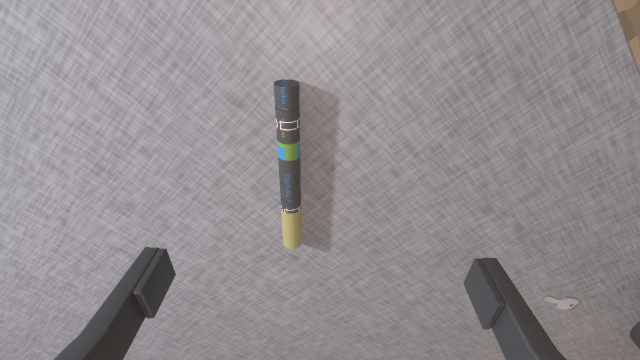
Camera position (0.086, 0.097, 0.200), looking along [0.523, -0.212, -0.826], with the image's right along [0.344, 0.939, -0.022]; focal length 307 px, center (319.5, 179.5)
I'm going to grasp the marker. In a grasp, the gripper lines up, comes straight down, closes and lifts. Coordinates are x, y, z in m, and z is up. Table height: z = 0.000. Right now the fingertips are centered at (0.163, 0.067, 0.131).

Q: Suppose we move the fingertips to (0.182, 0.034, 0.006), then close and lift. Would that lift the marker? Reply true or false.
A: true

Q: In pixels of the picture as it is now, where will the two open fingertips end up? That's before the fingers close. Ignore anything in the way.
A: (222, 153) and (359, 157)

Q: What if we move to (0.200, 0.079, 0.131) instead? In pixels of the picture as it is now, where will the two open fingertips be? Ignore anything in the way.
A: (254, 314) and (509, 322)

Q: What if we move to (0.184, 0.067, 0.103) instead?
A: (225, 242) and (448, 249)

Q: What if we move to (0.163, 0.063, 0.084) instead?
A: (207, 184) and (421, 190)

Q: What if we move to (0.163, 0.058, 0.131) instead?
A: (151, 266) and (442, 275)

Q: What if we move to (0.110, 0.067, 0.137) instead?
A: (23, 133) and (456, 145)

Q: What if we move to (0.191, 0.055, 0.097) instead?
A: (214, 249) and (421, 256)

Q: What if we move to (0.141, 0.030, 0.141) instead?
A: (10, 266) and (344, 276)
